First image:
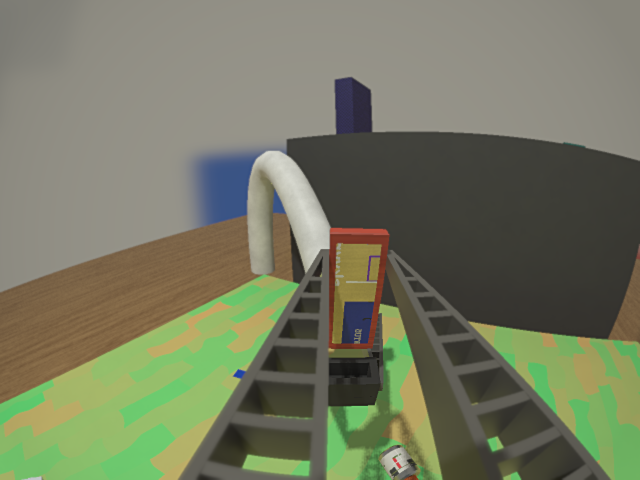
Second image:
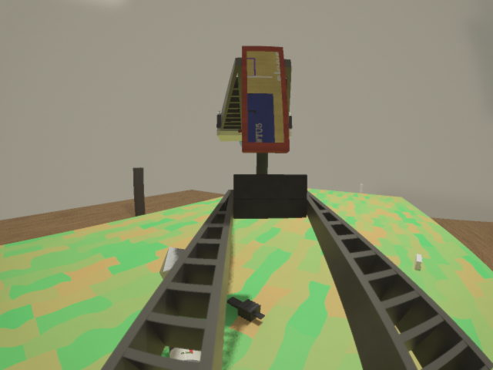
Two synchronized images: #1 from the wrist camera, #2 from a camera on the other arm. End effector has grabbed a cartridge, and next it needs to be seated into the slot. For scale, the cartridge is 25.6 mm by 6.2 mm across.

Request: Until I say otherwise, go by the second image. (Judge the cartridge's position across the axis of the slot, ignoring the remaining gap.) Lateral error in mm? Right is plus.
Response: -1.8 mm
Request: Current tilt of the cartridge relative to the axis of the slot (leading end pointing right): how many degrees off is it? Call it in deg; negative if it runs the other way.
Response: 0
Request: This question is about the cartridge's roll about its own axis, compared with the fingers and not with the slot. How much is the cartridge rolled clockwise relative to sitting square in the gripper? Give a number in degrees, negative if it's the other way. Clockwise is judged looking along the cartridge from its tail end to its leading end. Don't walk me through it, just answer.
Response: 0
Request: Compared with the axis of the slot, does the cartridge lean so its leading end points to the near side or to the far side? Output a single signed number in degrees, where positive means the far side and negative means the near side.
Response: 0
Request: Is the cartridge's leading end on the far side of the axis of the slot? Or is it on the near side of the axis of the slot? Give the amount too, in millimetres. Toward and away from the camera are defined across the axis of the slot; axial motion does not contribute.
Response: near side, 8.6 mm
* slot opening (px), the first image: (343, 370)
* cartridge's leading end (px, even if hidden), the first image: (349, 345)
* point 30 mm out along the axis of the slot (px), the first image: (347, 332)
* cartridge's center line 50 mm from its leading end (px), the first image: (356, 268)
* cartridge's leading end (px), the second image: (265, 152)
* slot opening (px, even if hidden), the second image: (268, 174)
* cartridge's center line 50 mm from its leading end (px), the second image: (263, 71)
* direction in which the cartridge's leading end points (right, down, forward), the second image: [0.01, 1.00, 0.01]
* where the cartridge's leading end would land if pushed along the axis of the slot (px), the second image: (265, 174)
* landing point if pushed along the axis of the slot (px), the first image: (347, 359)
